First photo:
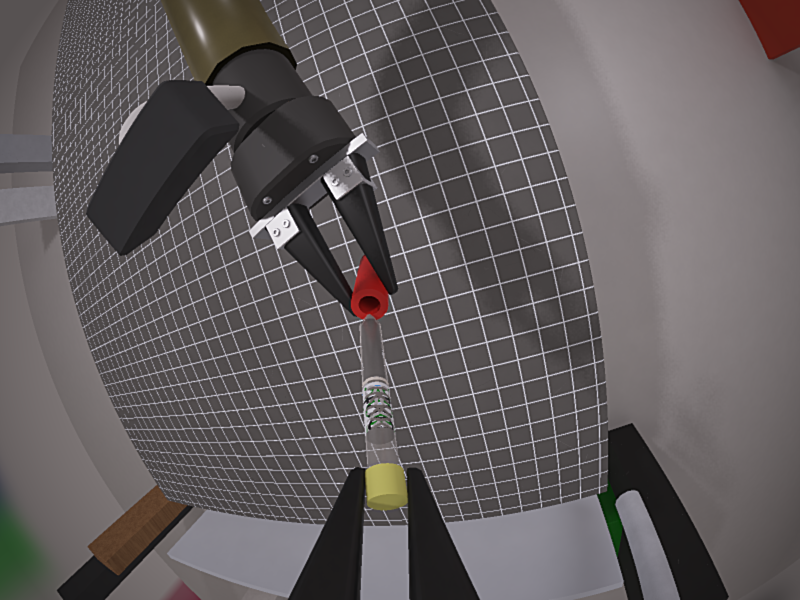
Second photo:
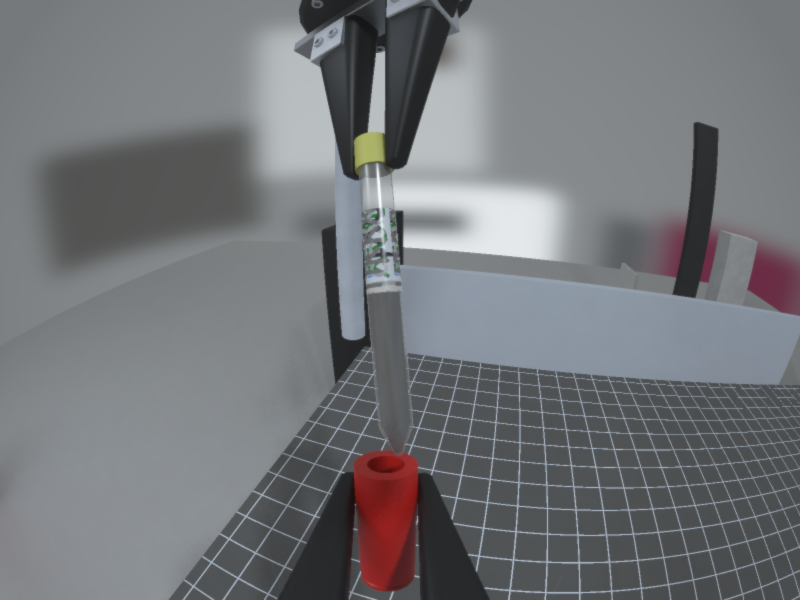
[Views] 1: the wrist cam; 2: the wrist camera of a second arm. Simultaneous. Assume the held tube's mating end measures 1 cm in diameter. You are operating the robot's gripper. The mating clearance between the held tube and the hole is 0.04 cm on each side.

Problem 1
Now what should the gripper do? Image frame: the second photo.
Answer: Tilt the held tube's back end 5 degrees to the right and 4 degrees toward the viewer, pivoting on its tip. Move the held tube 3.7 mm to the left and 4.3 mm toward the viewer. Then guide it straight in.
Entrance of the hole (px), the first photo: (369,305)
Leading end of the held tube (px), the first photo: (369,316)
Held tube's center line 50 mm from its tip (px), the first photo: (375,391)
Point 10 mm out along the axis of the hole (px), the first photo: (368,316)
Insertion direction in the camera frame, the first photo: [-0.01, -0.52, 0.85]
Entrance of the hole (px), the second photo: (385,464)
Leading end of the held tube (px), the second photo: (398,454)
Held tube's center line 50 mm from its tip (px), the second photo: (383,283)
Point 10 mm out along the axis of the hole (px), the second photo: (385,432)
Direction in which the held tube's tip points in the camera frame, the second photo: [0.08, 0.99, -0.06]
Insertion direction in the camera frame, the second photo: [0.00, 1.00, 0.01]
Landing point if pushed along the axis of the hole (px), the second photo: (398,457)
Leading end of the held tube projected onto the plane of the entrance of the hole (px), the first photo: (369,315)
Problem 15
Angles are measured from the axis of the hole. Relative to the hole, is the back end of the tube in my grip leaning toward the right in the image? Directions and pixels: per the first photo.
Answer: Yes
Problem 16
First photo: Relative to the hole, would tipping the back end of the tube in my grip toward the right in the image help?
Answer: No
